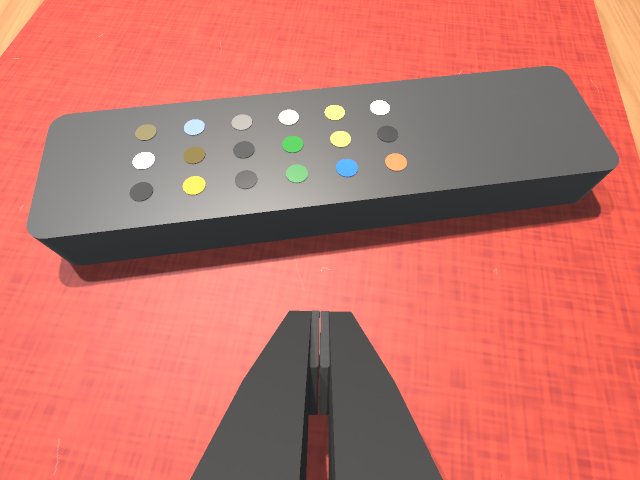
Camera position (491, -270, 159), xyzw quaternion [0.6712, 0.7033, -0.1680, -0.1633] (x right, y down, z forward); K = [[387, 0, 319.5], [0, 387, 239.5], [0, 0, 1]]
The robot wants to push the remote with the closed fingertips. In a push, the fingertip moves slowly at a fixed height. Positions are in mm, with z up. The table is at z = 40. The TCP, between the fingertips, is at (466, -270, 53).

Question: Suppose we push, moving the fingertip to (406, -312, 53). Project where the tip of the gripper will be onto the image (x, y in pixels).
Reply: (208, 155)

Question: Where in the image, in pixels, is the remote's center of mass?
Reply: (328, 159)

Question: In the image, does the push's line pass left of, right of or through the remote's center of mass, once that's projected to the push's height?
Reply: Left of it

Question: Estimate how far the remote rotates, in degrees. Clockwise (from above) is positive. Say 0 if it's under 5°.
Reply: 20
